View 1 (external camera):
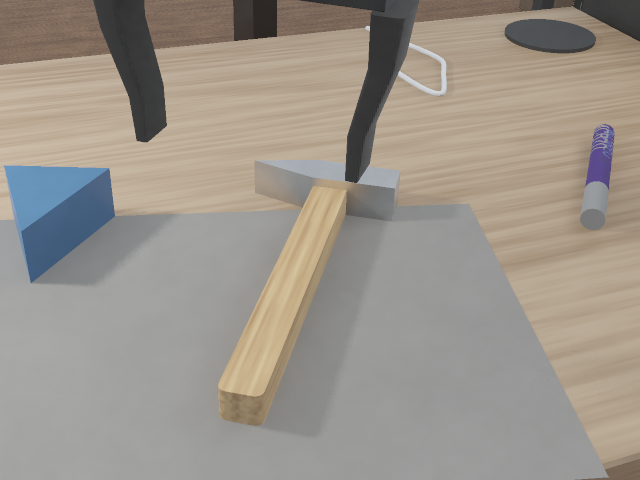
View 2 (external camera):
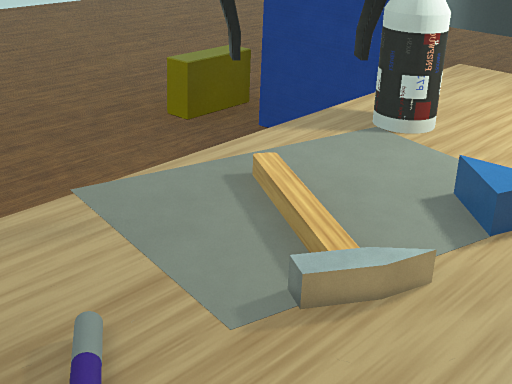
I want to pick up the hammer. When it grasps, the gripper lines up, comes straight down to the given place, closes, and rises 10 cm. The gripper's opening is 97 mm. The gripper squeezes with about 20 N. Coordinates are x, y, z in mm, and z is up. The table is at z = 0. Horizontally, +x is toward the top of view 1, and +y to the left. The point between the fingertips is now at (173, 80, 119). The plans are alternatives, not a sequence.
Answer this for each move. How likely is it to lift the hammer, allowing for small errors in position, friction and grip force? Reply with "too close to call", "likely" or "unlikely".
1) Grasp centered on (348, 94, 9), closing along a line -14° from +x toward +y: too close to call
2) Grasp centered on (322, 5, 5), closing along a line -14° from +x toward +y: likely
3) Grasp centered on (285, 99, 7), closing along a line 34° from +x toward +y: unlikely
